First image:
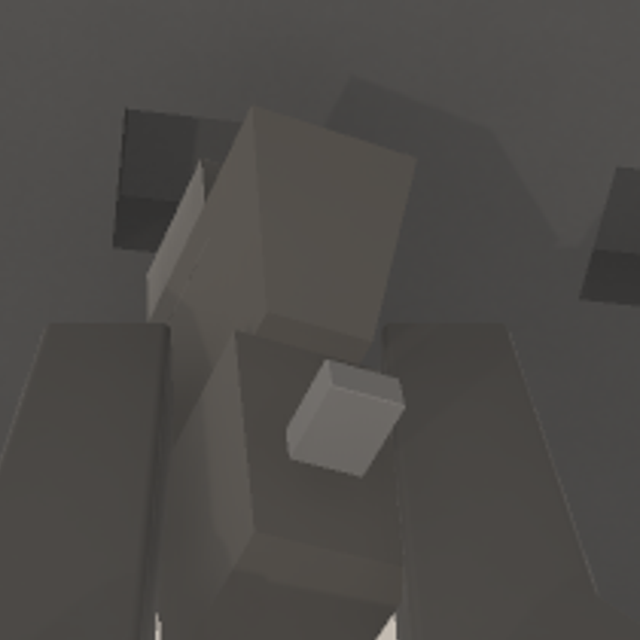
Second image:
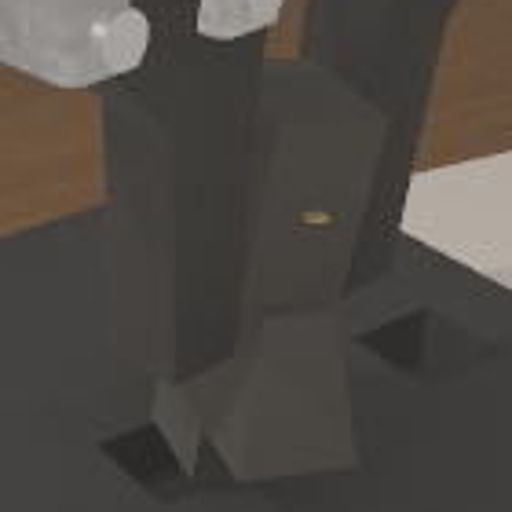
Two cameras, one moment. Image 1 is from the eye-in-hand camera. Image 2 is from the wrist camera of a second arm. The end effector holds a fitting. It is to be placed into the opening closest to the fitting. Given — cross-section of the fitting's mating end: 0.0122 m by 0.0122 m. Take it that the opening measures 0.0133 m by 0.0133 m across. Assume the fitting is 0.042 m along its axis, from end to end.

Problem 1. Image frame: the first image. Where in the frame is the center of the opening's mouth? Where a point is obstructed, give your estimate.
(199, 189)

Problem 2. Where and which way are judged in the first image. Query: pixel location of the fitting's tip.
(242, 234)

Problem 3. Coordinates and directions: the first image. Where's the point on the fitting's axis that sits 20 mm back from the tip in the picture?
(261, 395)

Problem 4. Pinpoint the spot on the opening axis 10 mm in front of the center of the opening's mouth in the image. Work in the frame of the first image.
(193, 255)

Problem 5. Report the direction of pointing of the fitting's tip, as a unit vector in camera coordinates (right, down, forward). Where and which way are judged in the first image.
[-0.08, -0.58, 0.81]

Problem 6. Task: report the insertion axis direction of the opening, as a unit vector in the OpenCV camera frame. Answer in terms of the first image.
[0.00, -0.54, 0.84]

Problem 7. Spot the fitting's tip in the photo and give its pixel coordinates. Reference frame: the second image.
(219, 444)

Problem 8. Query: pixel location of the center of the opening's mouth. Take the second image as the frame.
(176, 454)

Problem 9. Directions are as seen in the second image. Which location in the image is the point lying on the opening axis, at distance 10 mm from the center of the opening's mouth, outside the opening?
(180, 383)

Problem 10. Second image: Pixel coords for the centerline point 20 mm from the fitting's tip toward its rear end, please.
(252, 292)

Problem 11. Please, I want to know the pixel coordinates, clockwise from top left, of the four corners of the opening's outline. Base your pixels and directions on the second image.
(96, 444), (186, 407), (258, 464), (164, 506)

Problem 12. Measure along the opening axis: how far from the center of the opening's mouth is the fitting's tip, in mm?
2 mm

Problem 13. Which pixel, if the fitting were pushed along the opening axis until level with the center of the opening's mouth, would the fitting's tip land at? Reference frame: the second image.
(218, 455)

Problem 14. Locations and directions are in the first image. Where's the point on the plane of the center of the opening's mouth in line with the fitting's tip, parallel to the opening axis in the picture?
(242, 224)

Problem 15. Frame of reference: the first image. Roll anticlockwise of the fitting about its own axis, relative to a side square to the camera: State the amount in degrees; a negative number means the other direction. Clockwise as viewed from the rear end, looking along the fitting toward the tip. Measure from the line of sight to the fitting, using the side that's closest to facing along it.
-28

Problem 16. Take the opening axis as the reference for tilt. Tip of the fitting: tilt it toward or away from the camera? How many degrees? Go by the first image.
Away, 3°

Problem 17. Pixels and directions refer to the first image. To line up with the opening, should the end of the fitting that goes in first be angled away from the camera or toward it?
away

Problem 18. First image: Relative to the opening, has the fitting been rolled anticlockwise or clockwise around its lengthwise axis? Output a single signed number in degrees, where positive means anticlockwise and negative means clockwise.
-15

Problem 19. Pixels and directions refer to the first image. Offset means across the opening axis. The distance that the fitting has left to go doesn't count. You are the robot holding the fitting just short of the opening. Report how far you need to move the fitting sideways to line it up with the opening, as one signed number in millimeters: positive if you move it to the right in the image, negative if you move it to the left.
-4 mm

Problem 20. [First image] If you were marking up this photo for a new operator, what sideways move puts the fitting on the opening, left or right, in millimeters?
Left, 4 mm

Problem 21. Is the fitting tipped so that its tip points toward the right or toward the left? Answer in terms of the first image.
Its tip points toward the left.

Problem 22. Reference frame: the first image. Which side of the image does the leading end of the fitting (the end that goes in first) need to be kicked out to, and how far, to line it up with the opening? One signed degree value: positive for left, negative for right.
-5°

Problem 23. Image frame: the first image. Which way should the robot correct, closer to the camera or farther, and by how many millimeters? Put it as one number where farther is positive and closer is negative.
-3 mm

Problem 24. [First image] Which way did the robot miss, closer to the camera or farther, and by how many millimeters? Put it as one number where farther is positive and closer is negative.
+3 mm

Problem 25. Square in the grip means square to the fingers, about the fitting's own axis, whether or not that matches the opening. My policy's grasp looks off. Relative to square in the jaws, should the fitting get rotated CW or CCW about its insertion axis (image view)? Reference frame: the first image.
CCW

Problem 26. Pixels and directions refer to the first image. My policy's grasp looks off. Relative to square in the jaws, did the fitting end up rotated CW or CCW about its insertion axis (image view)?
CW

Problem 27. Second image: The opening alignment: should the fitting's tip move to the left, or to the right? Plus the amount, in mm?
5 mm left
